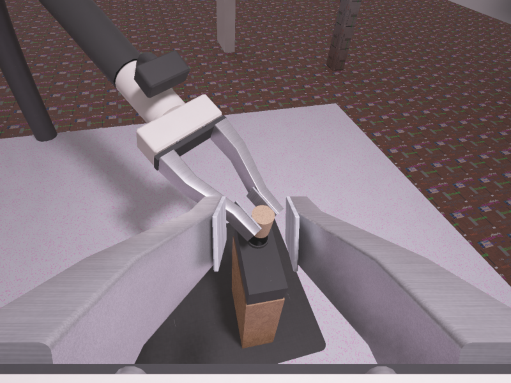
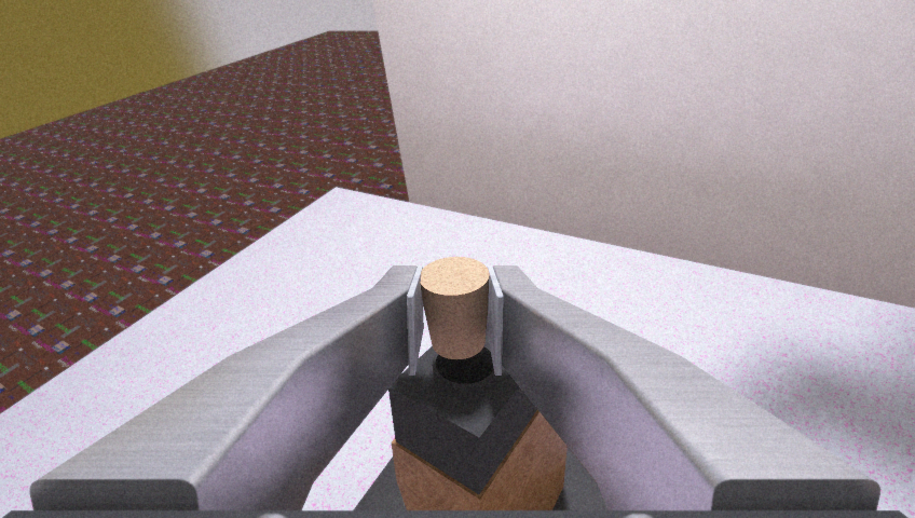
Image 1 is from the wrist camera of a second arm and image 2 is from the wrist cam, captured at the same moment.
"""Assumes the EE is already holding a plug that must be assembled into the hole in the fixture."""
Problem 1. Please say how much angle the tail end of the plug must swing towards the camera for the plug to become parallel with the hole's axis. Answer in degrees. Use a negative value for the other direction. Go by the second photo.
-1
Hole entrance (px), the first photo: [257, 236]
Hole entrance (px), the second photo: [465, 361]
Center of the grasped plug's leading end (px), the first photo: [260, 230]
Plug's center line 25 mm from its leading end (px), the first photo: [262, 216]
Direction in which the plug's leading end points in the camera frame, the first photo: [-0.10, 0.64, 0.77]
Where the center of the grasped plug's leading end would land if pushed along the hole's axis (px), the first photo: [259, 235]
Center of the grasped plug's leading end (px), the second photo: [458, 340]
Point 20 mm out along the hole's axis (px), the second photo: [464, 319]
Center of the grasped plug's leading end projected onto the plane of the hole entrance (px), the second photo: [458, 362]
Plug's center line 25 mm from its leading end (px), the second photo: [454, 284]
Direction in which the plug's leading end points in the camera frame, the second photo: [0.05, 0.85, 0.52]

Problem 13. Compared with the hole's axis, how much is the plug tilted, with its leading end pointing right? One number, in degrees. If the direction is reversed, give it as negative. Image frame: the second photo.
2

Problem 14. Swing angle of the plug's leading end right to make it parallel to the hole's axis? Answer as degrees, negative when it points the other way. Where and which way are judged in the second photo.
-2

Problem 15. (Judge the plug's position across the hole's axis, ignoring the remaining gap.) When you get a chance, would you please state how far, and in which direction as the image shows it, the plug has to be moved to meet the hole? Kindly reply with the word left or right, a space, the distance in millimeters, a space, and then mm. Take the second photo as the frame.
right 2 mm

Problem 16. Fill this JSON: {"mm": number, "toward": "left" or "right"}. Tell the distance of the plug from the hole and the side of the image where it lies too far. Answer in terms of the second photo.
{"mm": 2, "toward": "left"}

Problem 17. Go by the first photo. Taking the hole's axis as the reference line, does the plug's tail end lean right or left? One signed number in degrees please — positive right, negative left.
0

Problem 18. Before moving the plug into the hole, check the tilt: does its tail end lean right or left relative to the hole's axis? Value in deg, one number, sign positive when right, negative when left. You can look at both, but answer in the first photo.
0
